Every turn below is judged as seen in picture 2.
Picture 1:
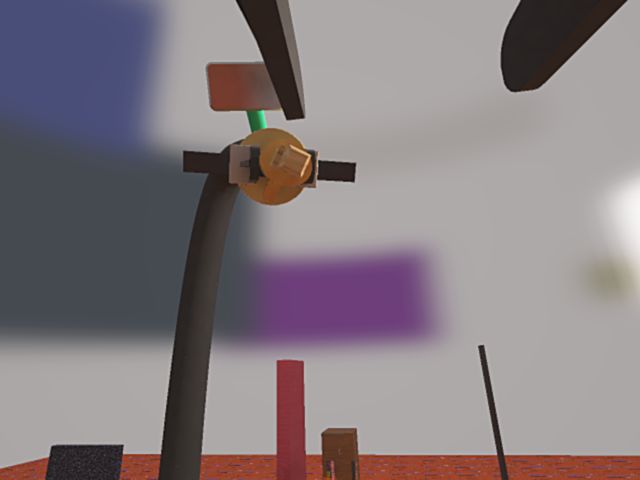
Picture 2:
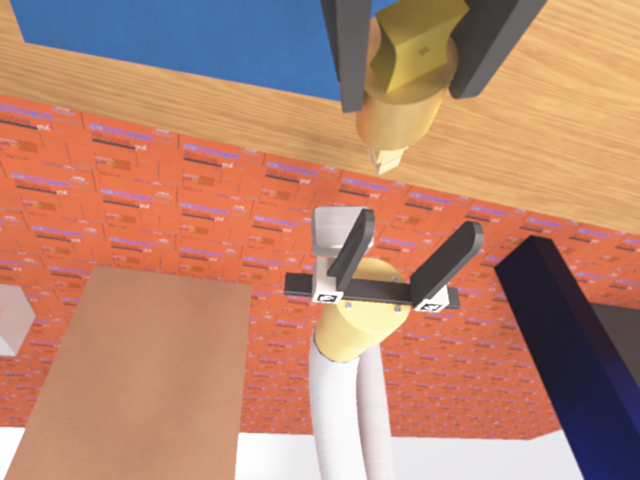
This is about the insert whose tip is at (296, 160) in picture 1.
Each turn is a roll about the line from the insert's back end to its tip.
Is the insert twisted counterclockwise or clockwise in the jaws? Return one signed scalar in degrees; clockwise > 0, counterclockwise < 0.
-21.4
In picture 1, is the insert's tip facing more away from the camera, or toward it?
Toward
